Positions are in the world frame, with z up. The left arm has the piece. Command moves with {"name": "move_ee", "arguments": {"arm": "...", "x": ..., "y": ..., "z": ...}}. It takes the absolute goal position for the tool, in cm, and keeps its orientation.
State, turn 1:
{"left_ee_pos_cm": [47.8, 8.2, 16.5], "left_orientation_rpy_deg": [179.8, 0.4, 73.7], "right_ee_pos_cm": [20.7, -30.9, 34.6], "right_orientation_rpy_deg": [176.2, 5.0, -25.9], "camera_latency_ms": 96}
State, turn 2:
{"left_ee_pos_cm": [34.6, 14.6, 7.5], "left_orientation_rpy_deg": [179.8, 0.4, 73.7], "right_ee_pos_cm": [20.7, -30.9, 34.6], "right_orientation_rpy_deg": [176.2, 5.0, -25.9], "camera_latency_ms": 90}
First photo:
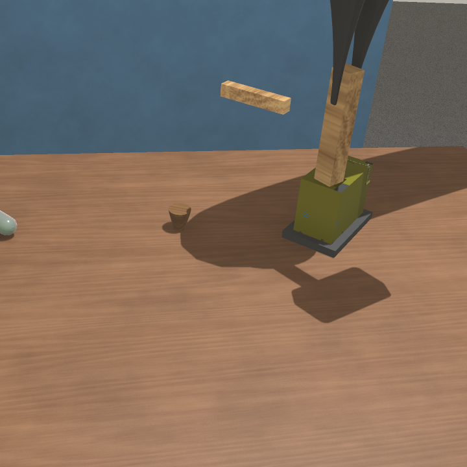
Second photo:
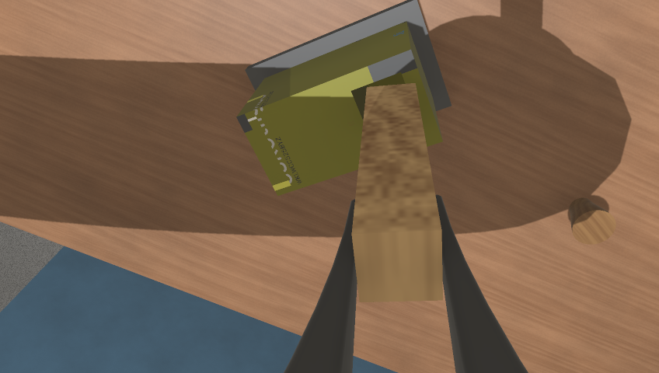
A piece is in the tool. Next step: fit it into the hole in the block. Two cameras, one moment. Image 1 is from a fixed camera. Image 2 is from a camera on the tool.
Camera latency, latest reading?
90 ms

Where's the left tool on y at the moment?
14.6
